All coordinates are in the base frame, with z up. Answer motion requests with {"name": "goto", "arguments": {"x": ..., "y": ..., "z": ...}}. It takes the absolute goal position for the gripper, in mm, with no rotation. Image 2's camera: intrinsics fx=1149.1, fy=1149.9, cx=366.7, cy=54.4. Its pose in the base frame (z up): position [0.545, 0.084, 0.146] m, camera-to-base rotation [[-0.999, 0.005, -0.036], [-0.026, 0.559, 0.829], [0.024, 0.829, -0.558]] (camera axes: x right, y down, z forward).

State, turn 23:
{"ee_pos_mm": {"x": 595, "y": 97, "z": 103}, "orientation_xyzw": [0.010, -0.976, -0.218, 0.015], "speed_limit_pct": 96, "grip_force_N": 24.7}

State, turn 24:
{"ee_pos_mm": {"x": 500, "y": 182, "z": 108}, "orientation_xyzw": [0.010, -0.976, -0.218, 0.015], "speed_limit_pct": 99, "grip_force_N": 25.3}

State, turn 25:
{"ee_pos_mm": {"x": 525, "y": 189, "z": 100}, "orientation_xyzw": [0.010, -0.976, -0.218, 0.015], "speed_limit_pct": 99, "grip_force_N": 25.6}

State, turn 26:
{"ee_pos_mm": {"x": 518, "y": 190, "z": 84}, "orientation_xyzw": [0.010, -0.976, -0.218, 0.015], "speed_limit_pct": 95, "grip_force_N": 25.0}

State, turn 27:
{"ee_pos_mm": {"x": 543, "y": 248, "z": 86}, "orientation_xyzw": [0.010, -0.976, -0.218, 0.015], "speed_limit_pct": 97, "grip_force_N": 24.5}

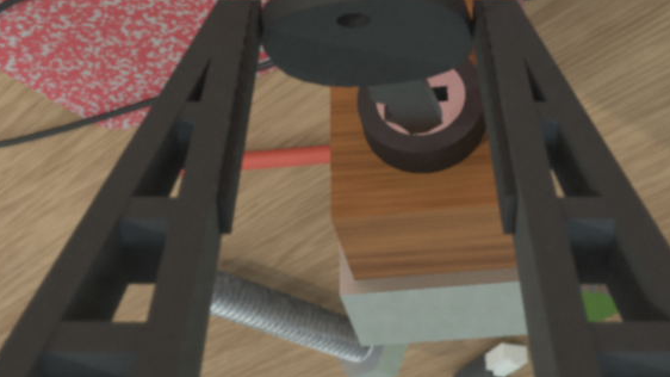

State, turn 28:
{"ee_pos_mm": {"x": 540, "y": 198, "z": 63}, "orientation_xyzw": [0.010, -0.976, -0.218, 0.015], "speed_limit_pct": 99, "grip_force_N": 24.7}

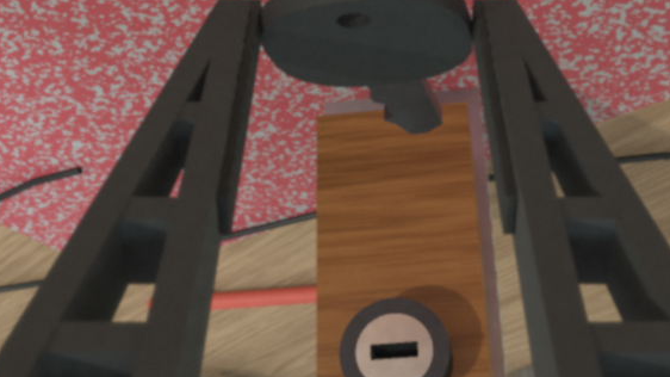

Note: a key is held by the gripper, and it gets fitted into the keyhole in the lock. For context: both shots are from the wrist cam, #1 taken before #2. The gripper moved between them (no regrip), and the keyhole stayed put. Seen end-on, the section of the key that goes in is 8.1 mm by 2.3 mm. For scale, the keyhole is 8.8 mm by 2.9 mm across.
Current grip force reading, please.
24.7 N
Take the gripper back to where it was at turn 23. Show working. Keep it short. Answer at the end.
Now at {"x": 540, "y": 198, "z": 63}
Move by {"x": 55, "y": -101, "z": 40}
x: 540 + 55 = 595
y: 198 - 101 = 97
z: 63 + 40 = 103
Answer: {"name": "goto", "arguments": {"x": 595, "y": 97, "z": 103}}
